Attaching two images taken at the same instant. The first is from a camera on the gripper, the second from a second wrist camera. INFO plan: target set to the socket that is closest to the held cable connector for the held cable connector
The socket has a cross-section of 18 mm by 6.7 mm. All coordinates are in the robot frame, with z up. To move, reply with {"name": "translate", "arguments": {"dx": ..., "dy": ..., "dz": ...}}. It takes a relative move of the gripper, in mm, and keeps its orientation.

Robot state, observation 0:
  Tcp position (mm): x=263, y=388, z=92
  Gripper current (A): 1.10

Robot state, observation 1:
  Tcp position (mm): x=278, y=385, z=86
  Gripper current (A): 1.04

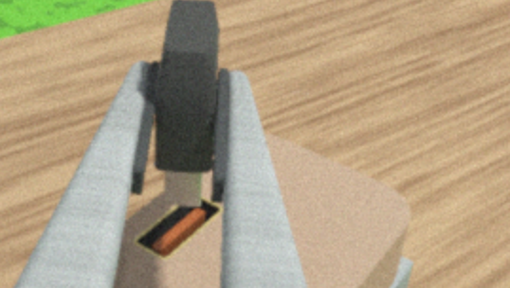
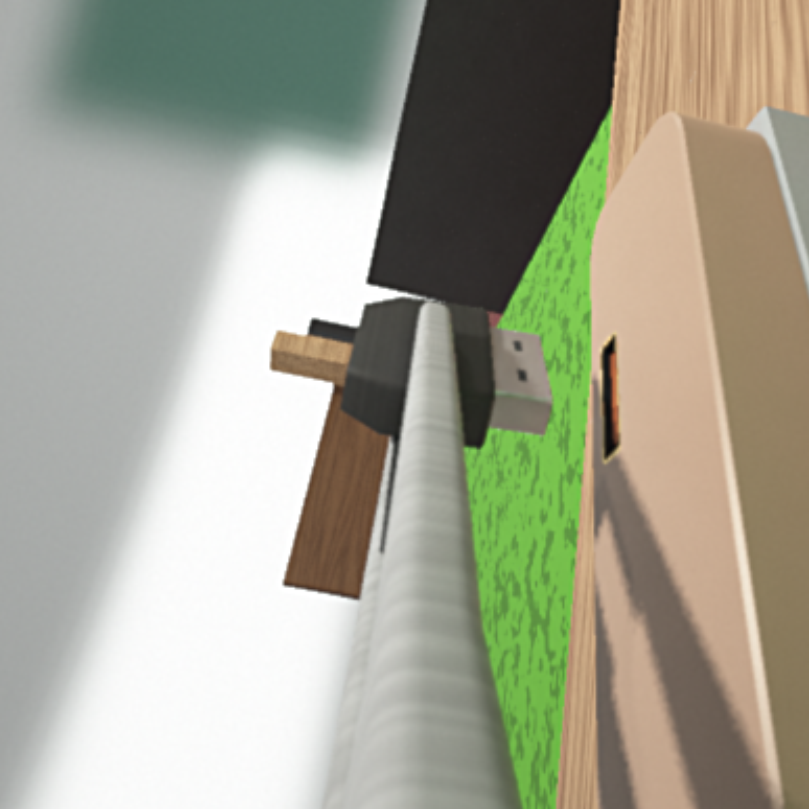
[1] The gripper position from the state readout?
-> x=278, y=385, z=86
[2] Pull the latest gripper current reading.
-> 1.04 A
